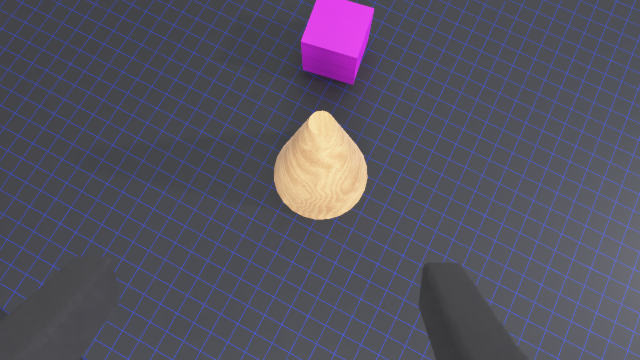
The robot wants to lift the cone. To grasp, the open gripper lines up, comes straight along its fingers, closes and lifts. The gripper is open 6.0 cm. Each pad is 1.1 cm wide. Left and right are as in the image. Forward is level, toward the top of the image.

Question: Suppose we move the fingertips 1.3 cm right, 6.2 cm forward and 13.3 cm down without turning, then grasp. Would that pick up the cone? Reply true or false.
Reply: true

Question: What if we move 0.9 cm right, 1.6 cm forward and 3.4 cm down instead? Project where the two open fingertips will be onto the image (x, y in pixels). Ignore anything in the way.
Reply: (208, 224) and (422, 228)
